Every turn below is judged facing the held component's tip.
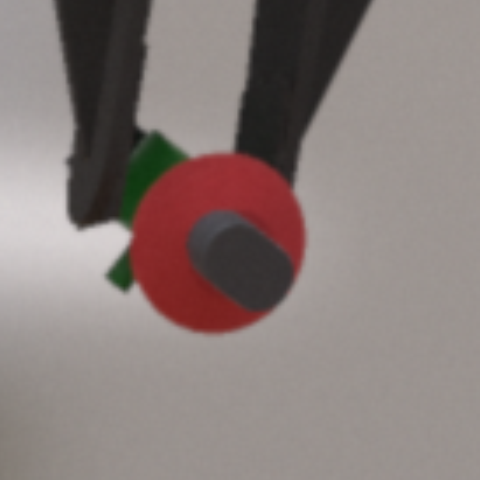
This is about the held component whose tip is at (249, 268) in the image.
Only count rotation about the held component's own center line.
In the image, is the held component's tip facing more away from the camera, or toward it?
Toward
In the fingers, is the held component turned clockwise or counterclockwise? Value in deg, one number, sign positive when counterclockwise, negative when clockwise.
-26.3
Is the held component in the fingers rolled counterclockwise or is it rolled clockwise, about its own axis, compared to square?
Clockwise
